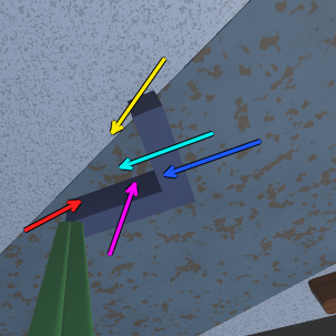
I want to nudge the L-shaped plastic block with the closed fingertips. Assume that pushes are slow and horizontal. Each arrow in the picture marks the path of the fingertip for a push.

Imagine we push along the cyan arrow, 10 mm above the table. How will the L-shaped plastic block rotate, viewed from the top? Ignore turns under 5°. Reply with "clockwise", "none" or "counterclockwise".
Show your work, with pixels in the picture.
The push goes from (211, 133) to (121, 167).
In the picture, it goes mostly left.
The center of mass is at (138, 179).
The push's line passes above the center of mass.
Pushing left, above the center of mass, turns it counterclockwise.
Answer: counterclockwise
